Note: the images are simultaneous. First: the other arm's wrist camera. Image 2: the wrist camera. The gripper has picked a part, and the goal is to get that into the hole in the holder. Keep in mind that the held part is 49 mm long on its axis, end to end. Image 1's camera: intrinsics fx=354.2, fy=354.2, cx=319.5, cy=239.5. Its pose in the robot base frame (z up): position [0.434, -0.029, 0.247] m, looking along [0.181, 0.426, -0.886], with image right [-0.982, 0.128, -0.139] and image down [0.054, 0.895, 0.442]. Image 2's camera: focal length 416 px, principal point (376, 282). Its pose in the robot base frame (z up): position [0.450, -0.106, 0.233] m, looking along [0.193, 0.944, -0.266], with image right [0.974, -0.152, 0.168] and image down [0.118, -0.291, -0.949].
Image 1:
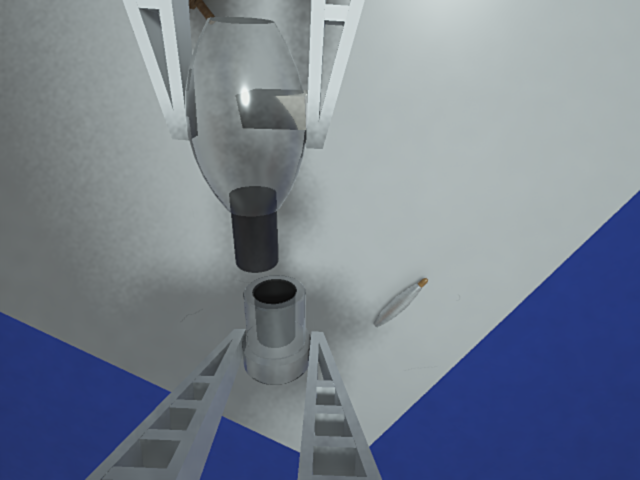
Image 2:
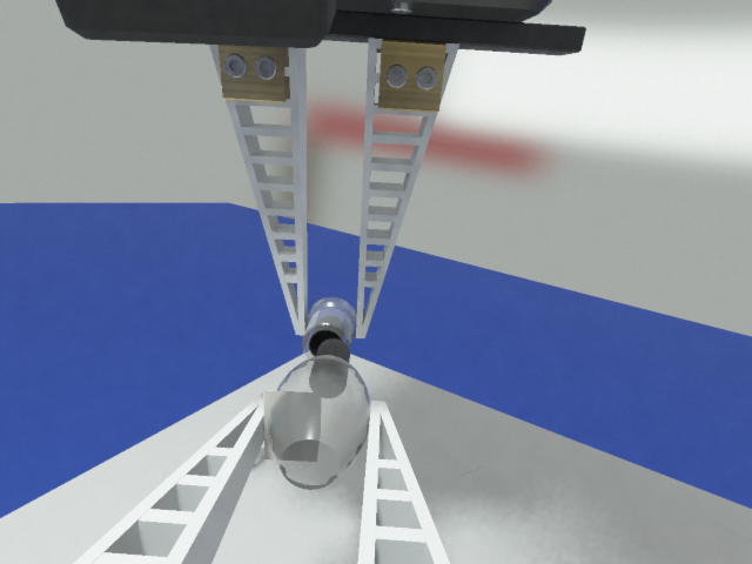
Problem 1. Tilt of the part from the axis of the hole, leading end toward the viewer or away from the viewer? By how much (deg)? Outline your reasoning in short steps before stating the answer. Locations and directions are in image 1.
If it were straight, the part would be seen about 60° from end-on
It's seen about 60° from end-on
Its rear end leans 60 - 60 = 0°
Answer: 0°
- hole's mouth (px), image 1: (274, 290)
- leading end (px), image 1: (257, 262)
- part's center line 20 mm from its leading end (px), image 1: (252, 180)
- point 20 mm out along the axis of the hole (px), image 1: (271, 218)
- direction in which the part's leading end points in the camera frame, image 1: [-0.02, 0.90, 0.44]
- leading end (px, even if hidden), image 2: (333, 353)
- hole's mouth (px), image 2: (325, 345)
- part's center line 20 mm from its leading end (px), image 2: (326, 387)
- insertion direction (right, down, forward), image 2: [0.00, -0.28, 0.96]
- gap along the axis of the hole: 9.4 mm
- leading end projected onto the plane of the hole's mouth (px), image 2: (336, 340)
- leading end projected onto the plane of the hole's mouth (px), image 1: (259, 295)
